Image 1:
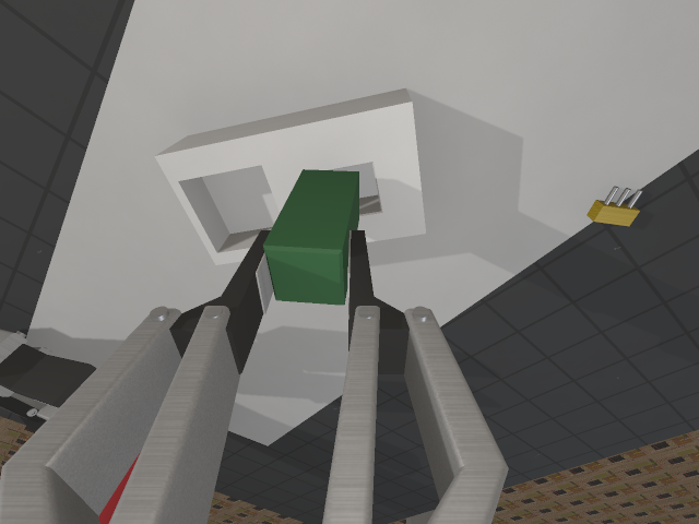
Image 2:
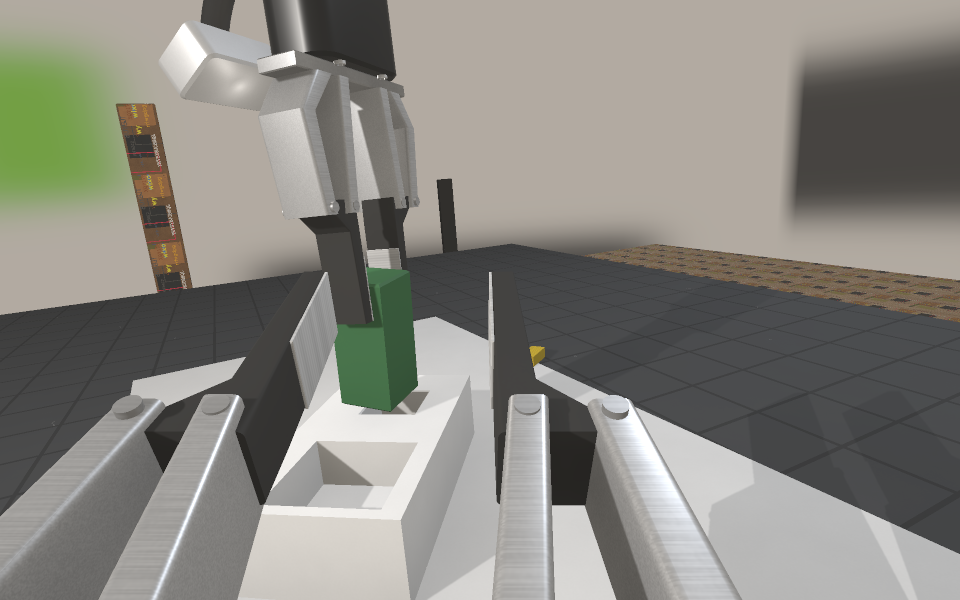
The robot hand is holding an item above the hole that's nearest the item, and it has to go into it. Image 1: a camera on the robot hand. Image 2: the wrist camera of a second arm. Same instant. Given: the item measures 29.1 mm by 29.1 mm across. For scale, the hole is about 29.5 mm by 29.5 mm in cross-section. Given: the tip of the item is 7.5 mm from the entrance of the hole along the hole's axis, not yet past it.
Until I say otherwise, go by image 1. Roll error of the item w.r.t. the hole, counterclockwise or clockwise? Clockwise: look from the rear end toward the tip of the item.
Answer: Clockwise
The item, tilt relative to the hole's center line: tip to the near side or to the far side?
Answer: Near side
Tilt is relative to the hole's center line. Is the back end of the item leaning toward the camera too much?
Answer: No
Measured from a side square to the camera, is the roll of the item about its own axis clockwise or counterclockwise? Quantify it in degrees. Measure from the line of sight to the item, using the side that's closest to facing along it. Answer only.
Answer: Counterclockwise, 18°
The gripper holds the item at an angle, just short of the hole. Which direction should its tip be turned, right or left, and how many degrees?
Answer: Left, 3 degrees
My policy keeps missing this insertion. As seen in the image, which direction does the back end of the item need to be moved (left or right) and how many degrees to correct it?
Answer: Right, 3 degrees
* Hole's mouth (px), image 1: [351, 193]
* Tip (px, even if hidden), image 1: [332, 194]
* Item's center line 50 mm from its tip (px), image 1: [314, 252]
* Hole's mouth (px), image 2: [395, 401]
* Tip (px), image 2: [381, 395]
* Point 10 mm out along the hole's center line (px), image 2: [393, 384]
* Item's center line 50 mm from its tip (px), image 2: [372, 306]
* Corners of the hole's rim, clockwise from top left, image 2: [379, 391], [428, 391], [414, 414], [360, 413]
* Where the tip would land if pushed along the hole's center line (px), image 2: [382, 408]
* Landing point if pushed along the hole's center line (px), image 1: [334, 188]
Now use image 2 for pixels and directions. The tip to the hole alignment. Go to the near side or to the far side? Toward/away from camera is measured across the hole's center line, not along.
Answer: Far side
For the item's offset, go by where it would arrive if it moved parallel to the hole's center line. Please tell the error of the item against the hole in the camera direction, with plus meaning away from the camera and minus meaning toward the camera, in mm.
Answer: -6.6 mm
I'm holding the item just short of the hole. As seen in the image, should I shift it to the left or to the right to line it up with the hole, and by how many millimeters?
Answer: To the right, 7.2 mm
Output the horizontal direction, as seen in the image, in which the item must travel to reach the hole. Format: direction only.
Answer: right
